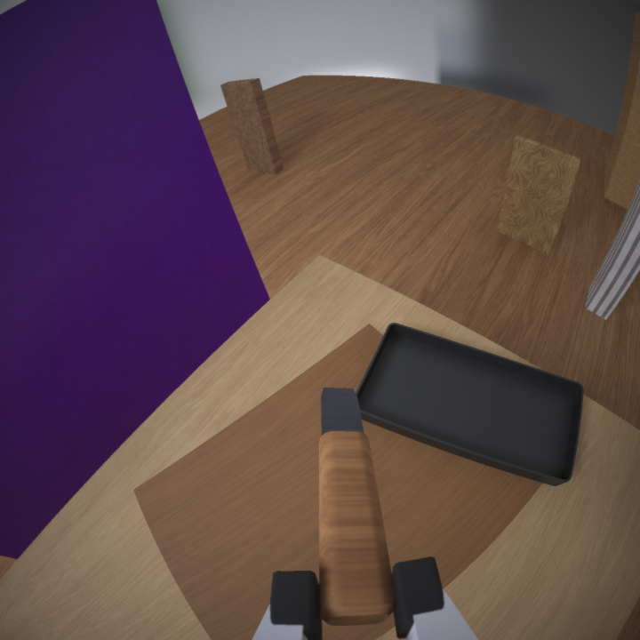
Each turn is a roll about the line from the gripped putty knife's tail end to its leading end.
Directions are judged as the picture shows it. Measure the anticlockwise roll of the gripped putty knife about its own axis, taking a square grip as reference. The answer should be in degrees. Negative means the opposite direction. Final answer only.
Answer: -10

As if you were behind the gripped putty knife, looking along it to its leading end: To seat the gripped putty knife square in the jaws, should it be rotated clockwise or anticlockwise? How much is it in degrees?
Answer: 10° anticlockwise

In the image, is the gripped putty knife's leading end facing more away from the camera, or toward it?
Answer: away
